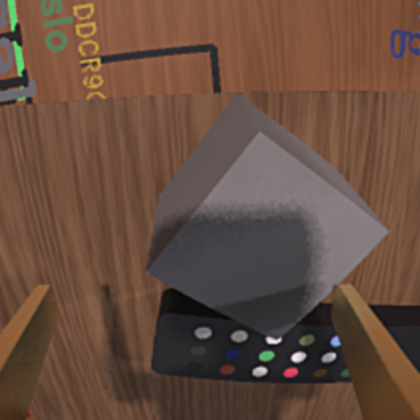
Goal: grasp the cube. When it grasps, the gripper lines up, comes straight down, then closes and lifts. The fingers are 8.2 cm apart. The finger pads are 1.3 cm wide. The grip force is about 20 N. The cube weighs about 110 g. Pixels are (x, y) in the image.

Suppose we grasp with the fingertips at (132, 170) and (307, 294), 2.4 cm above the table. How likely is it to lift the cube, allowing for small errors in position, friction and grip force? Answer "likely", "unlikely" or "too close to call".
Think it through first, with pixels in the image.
Way in: clear.
The fingers overlap it by 2.6 cm from their tips.
Width at the pads: 5.0 cm
Once gripped, the pads press on it head-on.
Weight: about 110 g
Center of mass: (258, 212), 1.5 cm horizontally from the middle of where it's gripped
The pads can hold that.
Answer: likely
